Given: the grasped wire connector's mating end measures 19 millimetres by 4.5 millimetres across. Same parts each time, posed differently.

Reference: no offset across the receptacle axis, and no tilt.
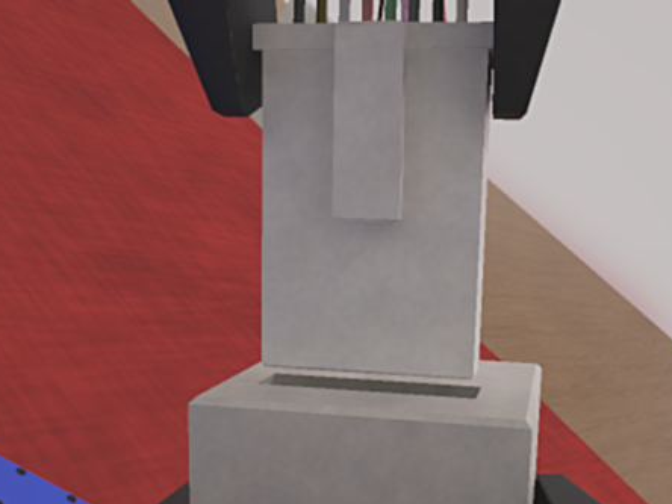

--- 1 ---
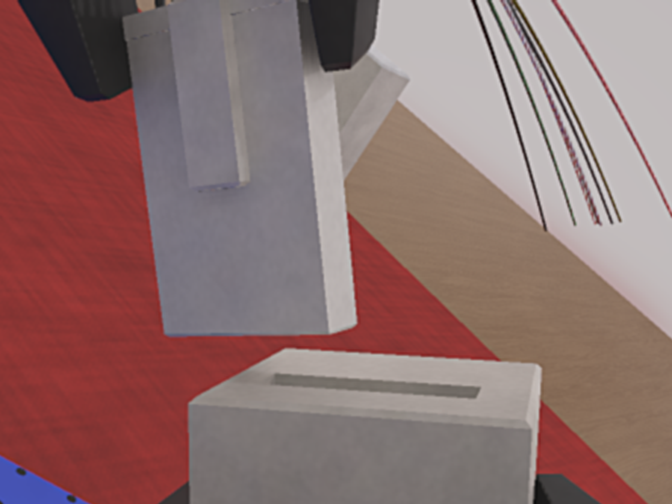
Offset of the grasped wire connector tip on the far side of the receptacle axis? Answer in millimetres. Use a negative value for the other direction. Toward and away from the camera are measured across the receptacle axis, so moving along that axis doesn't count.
3.5
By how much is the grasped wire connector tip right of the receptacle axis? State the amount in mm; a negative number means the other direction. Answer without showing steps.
-10.3
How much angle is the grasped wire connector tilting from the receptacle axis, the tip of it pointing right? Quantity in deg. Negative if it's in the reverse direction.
6.5
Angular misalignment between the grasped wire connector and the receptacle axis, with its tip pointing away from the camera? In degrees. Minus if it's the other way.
-1.8
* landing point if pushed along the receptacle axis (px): [257, 376]
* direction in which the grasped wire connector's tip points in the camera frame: [0.09, 0.98, 0.16]
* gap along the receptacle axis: 4.2 mm

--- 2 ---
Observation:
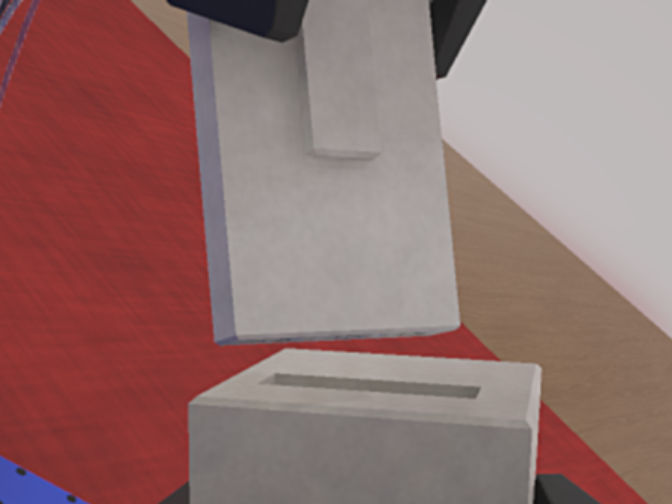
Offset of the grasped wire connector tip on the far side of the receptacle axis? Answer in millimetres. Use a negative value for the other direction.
-11.4
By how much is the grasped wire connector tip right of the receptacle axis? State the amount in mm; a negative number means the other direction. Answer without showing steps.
-2.4
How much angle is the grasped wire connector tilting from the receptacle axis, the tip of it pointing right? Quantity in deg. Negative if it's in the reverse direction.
6.5
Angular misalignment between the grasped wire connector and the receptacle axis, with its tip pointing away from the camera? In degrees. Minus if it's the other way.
-13.7
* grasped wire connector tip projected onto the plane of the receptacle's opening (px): [341, 415]
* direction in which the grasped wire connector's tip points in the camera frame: [0.09, 0.99, -0.05]
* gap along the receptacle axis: 6.1 mm
